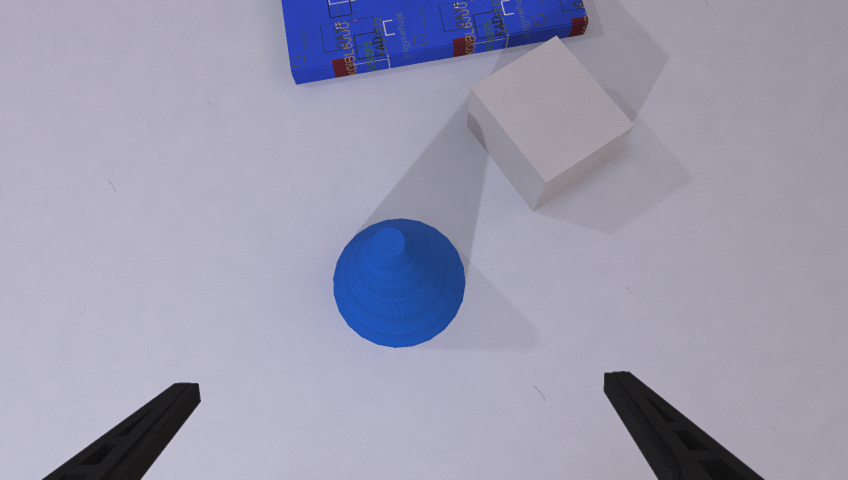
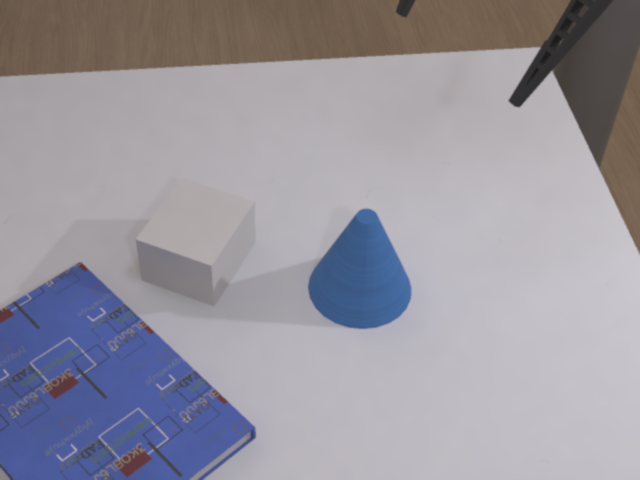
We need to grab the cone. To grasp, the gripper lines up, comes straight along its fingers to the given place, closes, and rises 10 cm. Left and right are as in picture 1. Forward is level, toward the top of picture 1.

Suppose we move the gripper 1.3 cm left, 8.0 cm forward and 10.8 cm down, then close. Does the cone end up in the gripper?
No.

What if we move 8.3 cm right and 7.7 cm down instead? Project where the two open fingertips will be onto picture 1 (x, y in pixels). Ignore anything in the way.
[504, 402] and [774, 395]

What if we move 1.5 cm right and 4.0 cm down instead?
[296, 400] and [615, 391]
